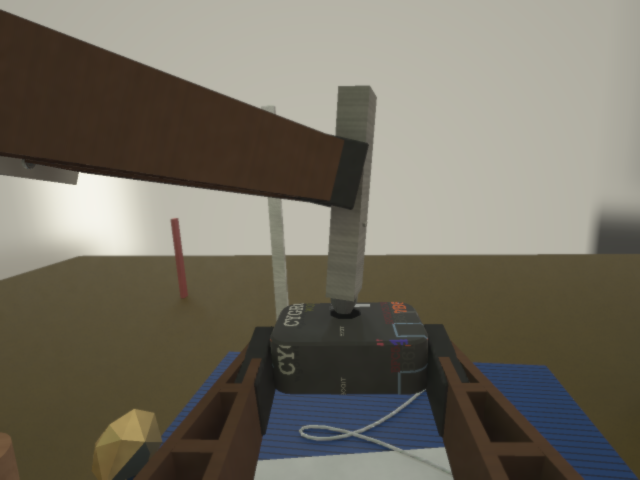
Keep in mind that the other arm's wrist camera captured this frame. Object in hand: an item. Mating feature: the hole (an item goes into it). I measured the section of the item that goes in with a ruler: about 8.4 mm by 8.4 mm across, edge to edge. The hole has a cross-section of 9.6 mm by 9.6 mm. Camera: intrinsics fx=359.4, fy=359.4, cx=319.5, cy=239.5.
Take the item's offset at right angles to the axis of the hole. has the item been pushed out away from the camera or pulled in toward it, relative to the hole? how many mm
pulled in toward the camera, 1 mm
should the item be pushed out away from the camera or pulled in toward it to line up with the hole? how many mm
pushed out away from the camera, 1 mm
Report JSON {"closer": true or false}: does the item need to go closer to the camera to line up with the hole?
{"closer": false}
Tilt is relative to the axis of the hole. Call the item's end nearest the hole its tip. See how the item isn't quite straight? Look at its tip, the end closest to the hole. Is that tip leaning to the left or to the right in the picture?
Left
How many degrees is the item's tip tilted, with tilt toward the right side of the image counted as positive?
-6°
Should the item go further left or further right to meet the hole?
right
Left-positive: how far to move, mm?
-1 mm
